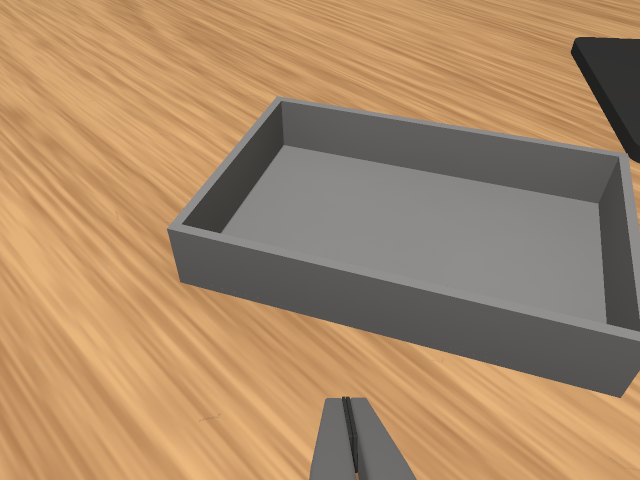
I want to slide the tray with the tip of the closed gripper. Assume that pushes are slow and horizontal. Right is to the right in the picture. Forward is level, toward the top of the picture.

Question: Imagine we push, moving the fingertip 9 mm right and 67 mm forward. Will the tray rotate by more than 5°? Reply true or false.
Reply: true
